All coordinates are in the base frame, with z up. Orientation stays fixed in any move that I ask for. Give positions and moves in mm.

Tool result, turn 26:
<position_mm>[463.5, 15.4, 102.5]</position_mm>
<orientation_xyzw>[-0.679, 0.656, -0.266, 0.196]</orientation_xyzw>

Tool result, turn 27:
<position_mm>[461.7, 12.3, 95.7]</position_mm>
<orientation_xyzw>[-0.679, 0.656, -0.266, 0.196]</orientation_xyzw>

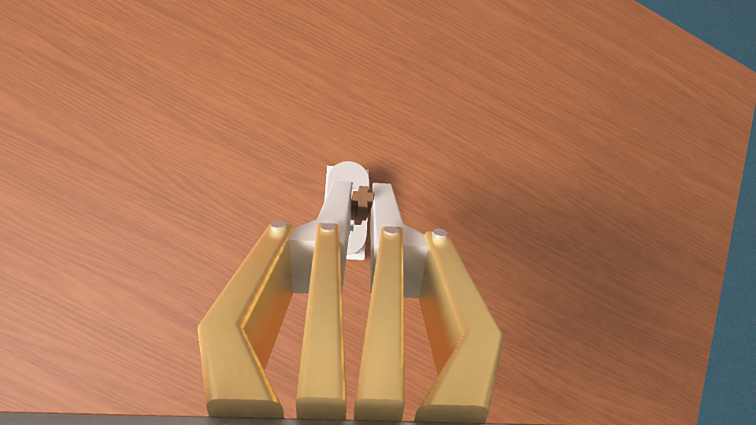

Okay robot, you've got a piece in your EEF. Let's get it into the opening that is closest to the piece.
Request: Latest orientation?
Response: [-0.679, 0.656, -0.266, 0.196]

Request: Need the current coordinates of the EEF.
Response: [461.7, 12.3, 95.7]

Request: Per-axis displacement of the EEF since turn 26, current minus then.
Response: [-1.8, -3.1, -6.8]
